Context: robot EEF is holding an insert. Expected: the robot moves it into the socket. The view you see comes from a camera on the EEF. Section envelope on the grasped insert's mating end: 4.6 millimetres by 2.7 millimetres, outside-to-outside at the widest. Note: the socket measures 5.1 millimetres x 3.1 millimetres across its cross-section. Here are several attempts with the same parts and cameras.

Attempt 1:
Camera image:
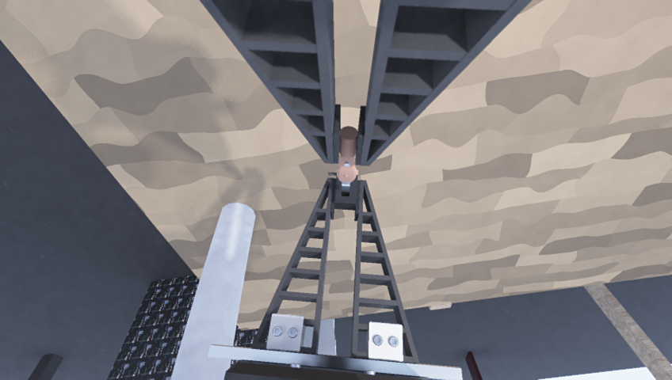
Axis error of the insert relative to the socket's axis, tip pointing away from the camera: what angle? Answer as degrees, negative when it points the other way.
0

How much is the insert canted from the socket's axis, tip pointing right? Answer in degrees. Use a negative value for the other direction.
0

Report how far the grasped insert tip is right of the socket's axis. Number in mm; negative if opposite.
0.0
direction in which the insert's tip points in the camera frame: [0.01, 0.33, 0.94]
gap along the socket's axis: 9.9 mm

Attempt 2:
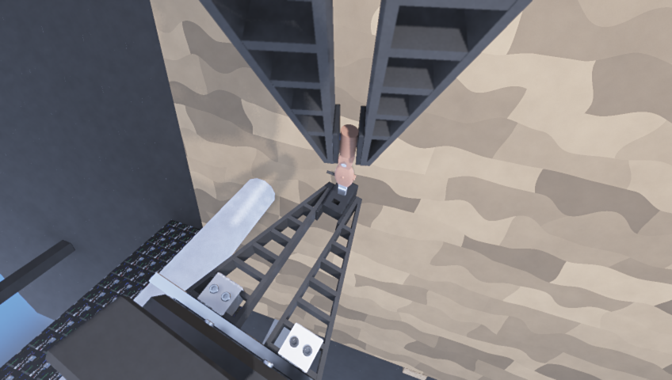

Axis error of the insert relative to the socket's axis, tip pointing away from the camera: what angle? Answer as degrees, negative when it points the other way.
0

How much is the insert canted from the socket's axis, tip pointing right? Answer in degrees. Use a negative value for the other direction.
0

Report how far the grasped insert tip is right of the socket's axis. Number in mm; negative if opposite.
+3.3
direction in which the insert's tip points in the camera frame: [-0.03, 0.39, 0.92]
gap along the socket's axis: 16.3 mm

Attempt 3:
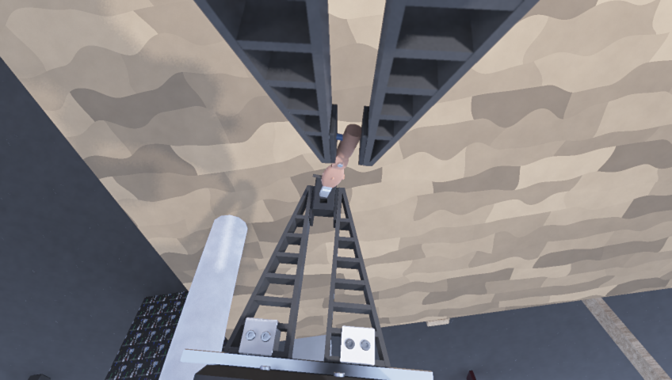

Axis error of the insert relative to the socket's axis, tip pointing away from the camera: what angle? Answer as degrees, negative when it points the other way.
-1

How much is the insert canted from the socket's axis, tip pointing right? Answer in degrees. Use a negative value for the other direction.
-14

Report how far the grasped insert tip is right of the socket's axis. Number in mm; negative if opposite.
+0.4
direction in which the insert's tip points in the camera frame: [-0.23, 0.41, 0.88]
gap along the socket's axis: 17.3 mm

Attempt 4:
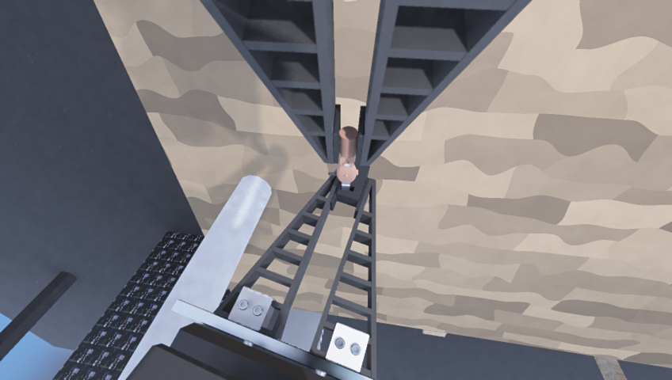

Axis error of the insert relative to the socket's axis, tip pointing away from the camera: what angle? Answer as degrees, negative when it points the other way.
0

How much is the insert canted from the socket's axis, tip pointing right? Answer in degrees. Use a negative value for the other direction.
0

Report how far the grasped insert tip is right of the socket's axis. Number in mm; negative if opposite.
-2.6
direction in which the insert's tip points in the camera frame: [0.01, 0.33, 0.94]
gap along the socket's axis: 1.3 mm

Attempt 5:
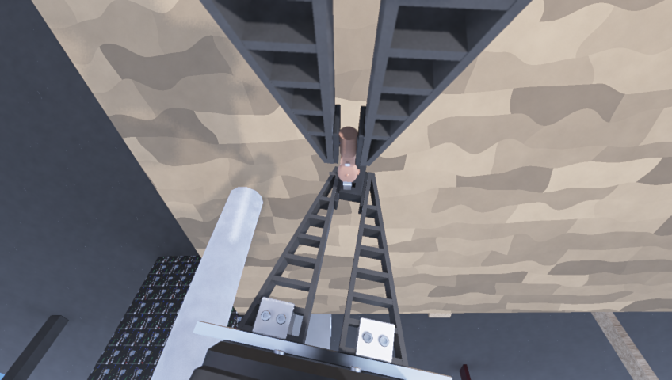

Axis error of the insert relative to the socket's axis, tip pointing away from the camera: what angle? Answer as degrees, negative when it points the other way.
0

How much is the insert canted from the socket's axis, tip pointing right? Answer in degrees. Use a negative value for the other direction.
+1

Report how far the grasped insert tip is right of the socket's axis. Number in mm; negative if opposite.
-2.4
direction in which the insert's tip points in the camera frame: [0.03, 0.33, 0.94]
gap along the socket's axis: 1.9 mm

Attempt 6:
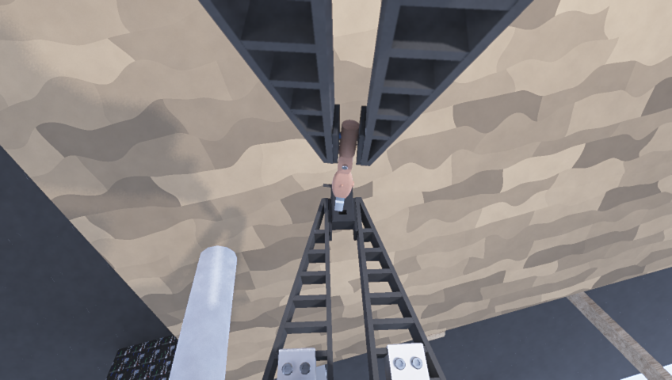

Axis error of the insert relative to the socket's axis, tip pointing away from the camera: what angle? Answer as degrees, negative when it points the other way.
-8

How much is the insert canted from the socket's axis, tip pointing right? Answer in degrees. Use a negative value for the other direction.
-2

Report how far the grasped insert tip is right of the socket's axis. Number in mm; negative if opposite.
-2.7
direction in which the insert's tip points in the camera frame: [-0.07, 0.57, 0.82]
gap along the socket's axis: 9.1 mm

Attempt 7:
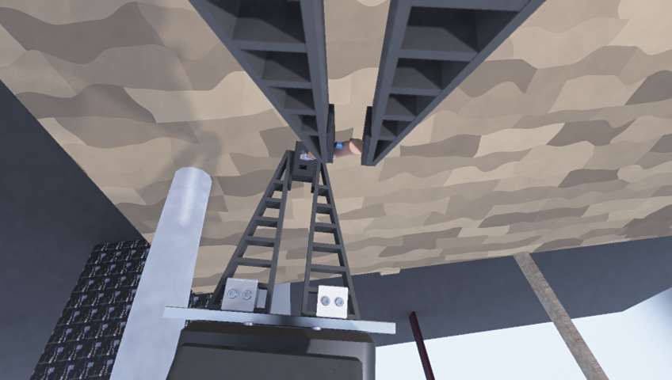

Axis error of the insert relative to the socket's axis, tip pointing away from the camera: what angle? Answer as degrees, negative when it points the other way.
+14

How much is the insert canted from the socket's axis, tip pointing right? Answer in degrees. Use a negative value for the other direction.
-19

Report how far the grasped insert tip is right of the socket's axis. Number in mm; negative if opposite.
-0.1
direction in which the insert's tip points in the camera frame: [-0.43, -0.03, 0.90]
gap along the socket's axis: 19.0 mm

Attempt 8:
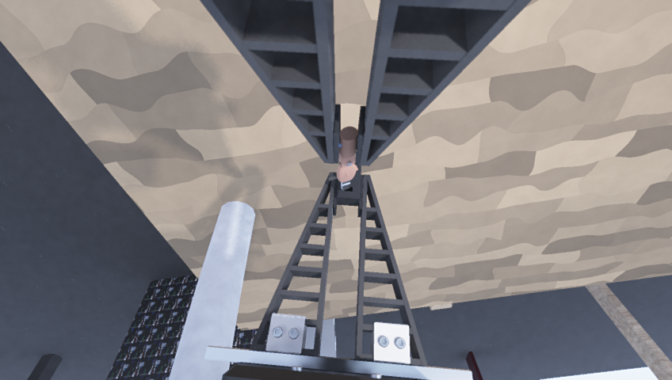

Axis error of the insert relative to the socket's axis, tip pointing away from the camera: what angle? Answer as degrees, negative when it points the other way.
+1

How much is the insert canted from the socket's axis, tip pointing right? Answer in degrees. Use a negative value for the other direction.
0

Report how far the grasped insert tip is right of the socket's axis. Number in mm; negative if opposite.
-2.1
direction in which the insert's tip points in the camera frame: [0.01, 0.32, 0.95]
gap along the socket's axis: 1.5 mm
